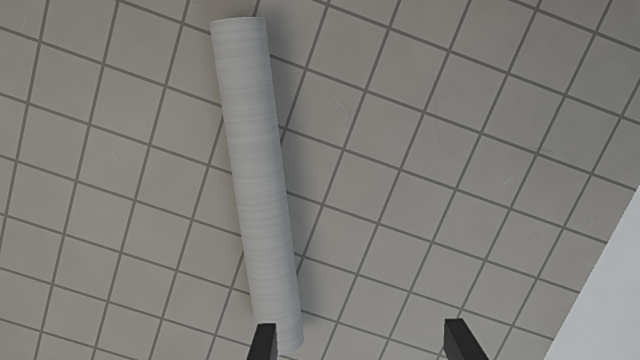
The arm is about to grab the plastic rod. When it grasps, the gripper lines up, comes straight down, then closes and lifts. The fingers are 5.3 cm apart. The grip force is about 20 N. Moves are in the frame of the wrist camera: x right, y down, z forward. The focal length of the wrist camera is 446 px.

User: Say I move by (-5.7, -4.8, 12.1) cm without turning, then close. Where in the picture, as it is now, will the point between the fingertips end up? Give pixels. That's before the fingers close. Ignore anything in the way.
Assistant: (244, 182)

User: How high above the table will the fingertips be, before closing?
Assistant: 1.5 cm

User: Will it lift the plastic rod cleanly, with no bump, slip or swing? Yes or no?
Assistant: Yes

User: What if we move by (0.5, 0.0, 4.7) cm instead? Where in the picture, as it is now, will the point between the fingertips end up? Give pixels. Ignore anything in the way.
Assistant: (361, 297)

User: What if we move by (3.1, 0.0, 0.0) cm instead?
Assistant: (458, 336)
